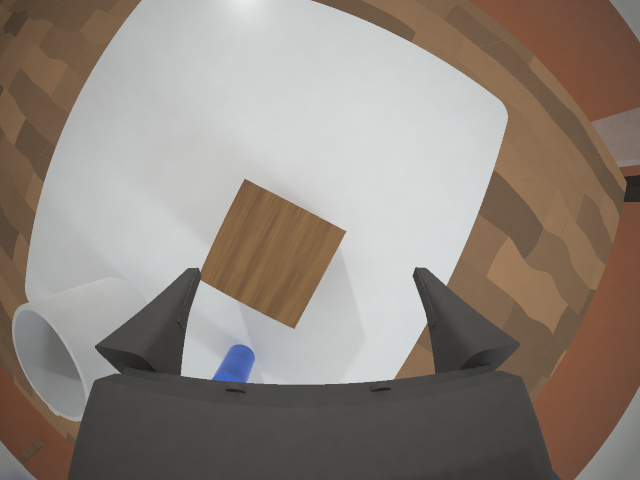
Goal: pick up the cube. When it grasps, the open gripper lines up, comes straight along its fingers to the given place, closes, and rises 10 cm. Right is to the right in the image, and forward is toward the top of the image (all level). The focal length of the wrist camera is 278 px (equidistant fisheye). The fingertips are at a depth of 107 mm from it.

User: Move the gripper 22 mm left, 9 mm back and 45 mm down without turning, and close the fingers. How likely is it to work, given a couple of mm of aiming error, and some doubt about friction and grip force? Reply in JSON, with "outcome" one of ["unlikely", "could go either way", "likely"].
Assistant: {"outcome": "likely"}

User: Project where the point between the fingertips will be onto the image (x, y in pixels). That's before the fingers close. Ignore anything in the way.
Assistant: (267, 274)
